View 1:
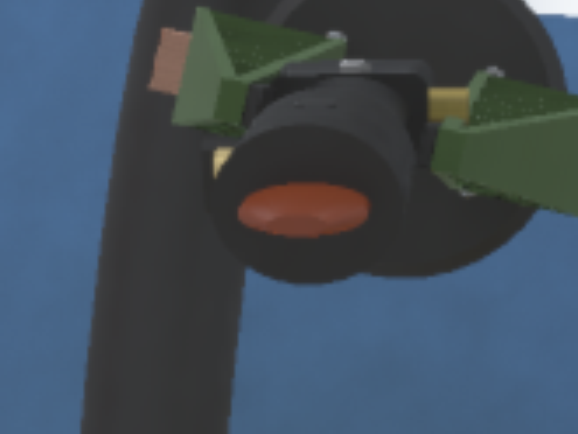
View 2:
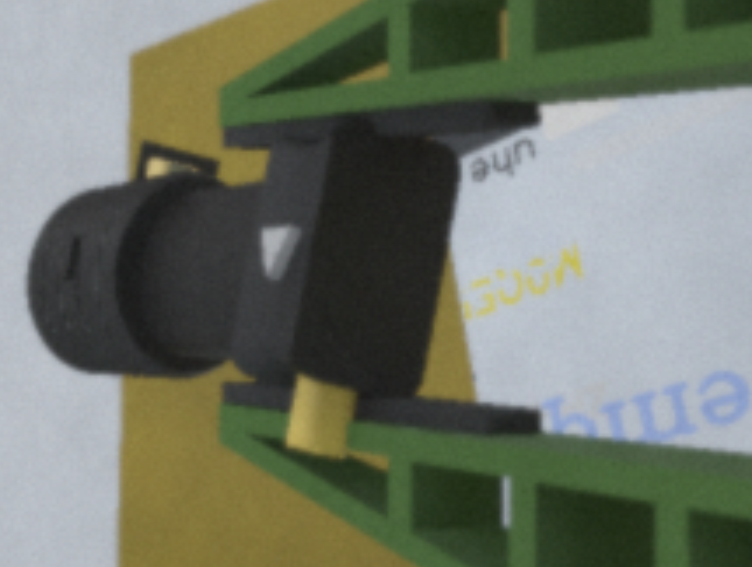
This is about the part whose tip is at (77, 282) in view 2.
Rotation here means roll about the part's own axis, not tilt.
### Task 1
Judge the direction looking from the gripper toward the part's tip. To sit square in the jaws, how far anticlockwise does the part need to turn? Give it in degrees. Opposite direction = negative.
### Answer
13.3

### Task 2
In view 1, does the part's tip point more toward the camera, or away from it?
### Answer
toward
